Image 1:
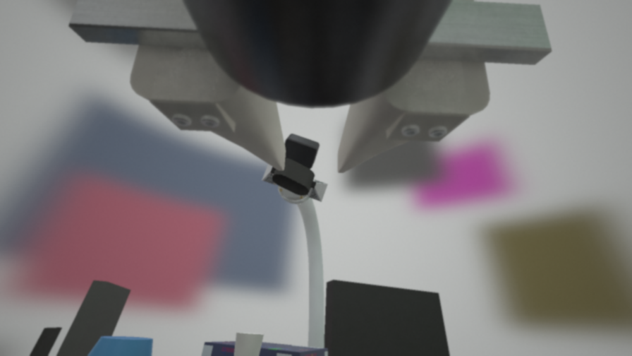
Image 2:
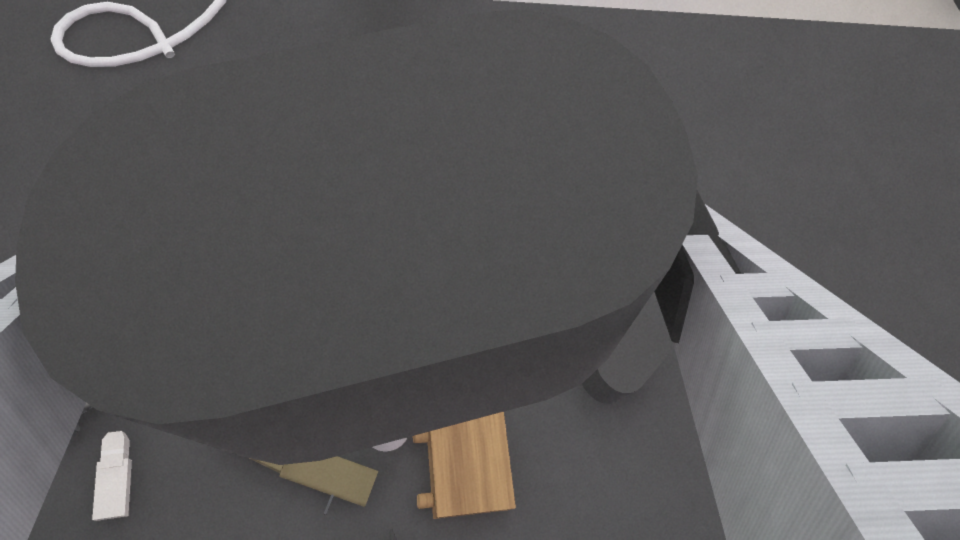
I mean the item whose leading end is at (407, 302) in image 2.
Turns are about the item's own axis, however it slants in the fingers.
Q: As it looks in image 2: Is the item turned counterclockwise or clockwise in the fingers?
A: Counterclockwise
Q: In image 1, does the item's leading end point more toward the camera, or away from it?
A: Toward
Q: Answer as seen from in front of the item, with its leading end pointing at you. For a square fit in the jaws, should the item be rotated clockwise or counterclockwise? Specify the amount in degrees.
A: Counterclockwise, 12.6 degrees
